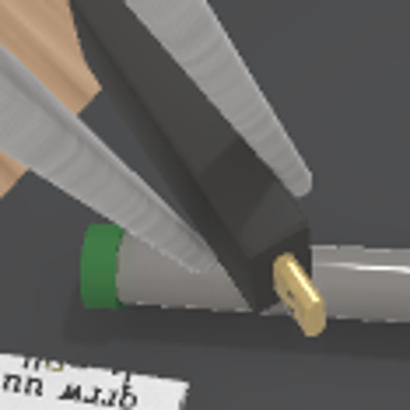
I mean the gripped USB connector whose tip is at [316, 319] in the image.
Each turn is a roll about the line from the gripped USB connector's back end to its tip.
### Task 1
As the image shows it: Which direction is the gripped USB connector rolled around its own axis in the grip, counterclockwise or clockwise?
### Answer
clockwise

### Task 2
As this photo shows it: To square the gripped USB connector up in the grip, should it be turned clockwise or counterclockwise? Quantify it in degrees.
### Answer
counterclockwise, 17°
